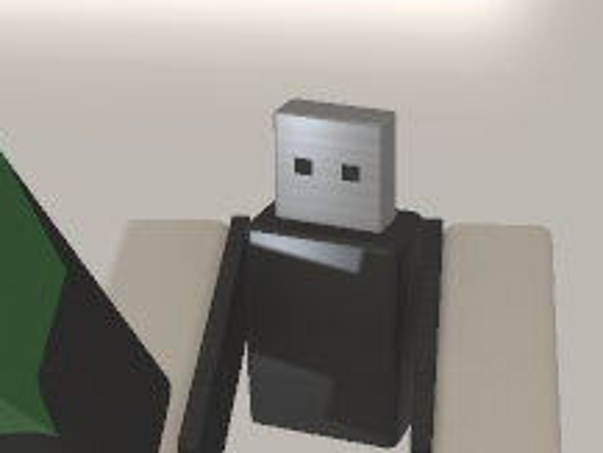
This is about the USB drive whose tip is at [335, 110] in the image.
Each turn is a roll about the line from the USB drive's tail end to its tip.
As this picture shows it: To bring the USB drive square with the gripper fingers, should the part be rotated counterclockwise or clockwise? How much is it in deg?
18° counterclockwise
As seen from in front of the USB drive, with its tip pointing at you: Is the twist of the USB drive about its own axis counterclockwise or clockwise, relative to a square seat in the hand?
clockwise
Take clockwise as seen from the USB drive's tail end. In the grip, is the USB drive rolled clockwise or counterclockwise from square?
counterclockwise
